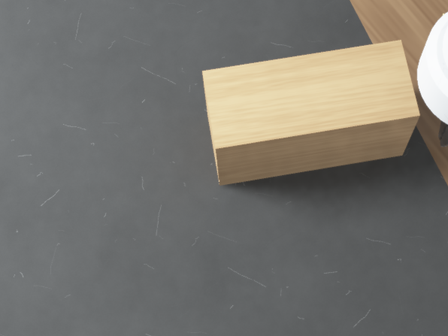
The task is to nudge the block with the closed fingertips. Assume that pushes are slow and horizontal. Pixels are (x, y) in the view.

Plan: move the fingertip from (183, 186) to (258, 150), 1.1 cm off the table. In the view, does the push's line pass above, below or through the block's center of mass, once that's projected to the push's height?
Through it

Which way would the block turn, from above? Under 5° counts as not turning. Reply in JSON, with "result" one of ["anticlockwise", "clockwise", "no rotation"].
{"result": "no rotation"}
